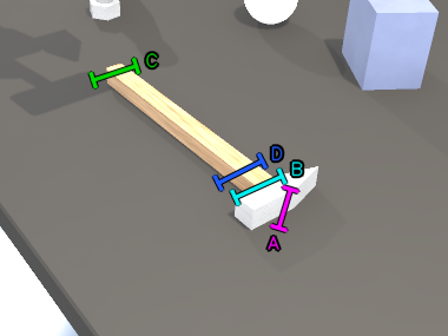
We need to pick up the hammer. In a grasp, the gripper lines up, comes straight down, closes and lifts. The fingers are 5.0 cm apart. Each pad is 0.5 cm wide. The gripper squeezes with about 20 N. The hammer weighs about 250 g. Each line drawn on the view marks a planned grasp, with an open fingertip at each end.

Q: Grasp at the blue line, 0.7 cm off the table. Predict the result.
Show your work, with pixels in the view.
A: Open fingertips: (218, 183) and (262, 160)
Way in: clear.
The fingers overlap it by 0.9 cm from their tips.
Width at the pads: 1.8 cm
Once gripped, the pads press on it head-on.
Weight: about 250 g
Center of mass: (258, 184), 2.4 cm horizontally from the middle of where it's gripped
The pads can hold that.
Answer: It's held firmly, and lifts cleanly.
